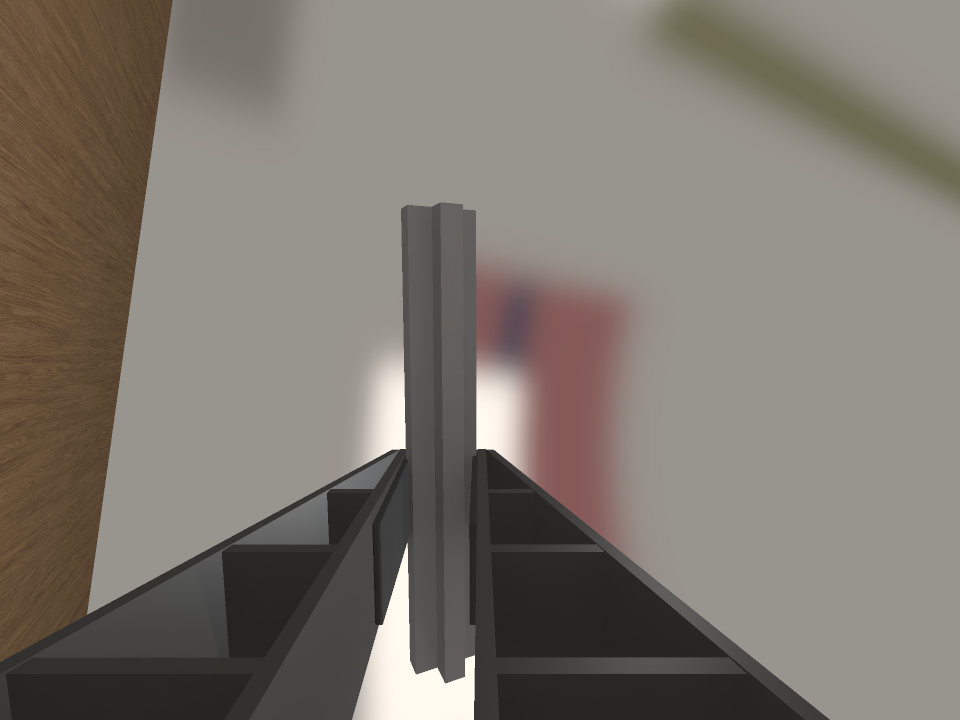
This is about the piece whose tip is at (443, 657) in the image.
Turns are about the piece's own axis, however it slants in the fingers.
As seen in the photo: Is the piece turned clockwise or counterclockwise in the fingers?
Counterclockwise

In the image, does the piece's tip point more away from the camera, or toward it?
Away

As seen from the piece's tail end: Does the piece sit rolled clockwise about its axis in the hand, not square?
No

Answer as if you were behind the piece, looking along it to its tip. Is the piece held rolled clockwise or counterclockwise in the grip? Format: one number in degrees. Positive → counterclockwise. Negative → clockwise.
24

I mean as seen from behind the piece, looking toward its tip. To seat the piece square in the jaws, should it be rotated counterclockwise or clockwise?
Clockwise
